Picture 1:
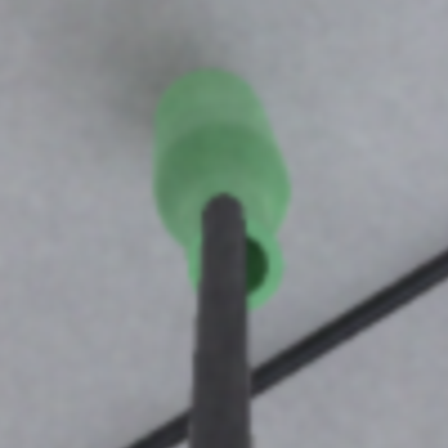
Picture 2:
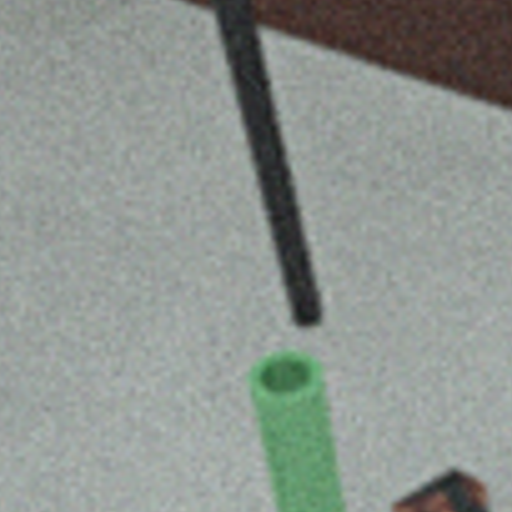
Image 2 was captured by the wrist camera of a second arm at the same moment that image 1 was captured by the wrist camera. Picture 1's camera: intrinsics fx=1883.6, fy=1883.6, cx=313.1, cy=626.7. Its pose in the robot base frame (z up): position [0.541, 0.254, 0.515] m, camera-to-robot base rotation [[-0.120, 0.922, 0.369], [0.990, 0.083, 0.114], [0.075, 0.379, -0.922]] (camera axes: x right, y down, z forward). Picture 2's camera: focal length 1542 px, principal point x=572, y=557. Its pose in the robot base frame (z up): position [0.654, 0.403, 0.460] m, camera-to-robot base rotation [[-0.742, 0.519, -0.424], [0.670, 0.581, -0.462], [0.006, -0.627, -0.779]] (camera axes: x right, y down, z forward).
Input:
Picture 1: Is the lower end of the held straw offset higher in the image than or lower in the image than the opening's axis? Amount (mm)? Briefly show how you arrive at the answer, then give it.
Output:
Leading end at x=223, y=214, opening at x=235, y=265
Gap along the axis ≈ 5.3 mm
Pushed straight in, it lands at x=222, y=205
Its miss has a component of 60.4 px up in the image
Scale that way ≈ 9.39 px/mm
Offset = 60.4 / 9.39 = 6.4 mm
So: Higher, 6.4 mm

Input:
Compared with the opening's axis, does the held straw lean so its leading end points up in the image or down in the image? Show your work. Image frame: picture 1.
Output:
Leading end at x=223, y=214
50 mm back along its center line: x=221, y=351
If it were straight, that would be at x=243, y=326
The difference has a component of 25.4 px down in the image
At about 12.38 px/mm, that's 25.4 / 12.38 = 2.1 mm
Its rear end leans asin(2.1 / 50) = 2° that way, so its leading end points up in the image
So: Up

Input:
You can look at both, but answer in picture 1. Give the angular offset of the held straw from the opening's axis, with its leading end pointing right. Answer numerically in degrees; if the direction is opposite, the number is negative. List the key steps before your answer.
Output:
Leading end at x=223, y=214
50 mm back along its center line: x=221, y=351
If it were straight, that would be at x=243, y=326
The difference has a component of 22.0 px left
At about 12.6 px/mm, that's 22.0 / 12.6 = 1.7 mm
Its rear end leans asin(1.7 / 50) = 2° that way, so its leading end points right
So: +2
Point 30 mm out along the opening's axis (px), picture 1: x=247, y=331
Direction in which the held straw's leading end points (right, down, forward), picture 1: [-0.04, -0.42, 0.91]
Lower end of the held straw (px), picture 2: x=308, y=317
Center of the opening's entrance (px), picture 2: x=285, y=375
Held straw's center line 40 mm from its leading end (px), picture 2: x=245, y=60
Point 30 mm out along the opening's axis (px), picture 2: x=250, y=197
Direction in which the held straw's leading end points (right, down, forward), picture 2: [0.05, 0.62, 0.78]
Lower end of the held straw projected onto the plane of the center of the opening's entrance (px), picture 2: x=313, y=346

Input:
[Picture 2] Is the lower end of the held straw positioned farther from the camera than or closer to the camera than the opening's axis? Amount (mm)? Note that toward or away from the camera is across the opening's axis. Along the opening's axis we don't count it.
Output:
Farther, 4.8 mm

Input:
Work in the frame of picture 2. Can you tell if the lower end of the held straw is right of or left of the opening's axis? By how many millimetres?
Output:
Right, 4.5 mm

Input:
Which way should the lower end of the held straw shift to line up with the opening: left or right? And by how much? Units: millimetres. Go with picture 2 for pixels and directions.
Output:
Left, 4.5 mm
